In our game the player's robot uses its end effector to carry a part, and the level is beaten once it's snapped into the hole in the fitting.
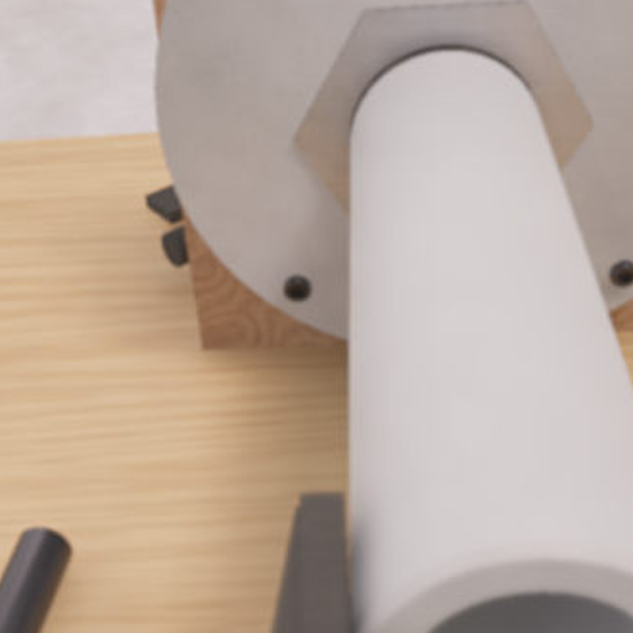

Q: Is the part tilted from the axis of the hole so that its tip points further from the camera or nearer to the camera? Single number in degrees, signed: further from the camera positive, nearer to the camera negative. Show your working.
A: If it were straight, the part would be seen about 28° from end-on
It's seen about 24° from end-on
Its back end leans 28 - 24 = 4° nearer to the camera, so its tip points further from the camera
=> 4
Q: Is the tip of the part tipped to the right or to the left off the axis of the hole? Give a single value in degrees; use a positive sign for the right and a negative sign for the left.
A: 1
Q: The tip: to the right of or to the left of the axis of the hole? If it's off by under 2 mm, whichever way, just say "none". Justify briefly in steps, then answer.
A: Tip at (445, 143), hole at (443, 133)
Gap along the axis ≈ 4.3 mm
Pushed straight in, it lands at (443, 133)
Its miss has a component of 0.2 px to the right
Scale that way ≈ 4.8 px/mm
Offset = 0.2 / 4.8 = 0.0 mm
=> none
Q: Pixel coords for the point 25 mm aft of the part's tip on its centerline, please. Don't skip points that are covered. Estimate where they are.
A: (454, 198)
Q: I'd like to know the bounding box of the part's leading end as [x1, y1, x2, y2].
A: [351, 51, 540, 226]
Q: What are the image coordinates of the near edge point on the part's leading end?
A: (427, 54)
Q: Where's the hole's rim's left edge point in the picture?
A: (351, 154)
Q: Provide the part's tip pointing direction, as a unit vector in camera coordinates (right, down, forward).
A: [0.04, -0.57, 0.82]
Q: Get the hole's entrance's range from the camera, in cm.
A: 24.6 cm
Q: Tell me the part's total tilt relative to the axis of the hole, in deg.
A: 4
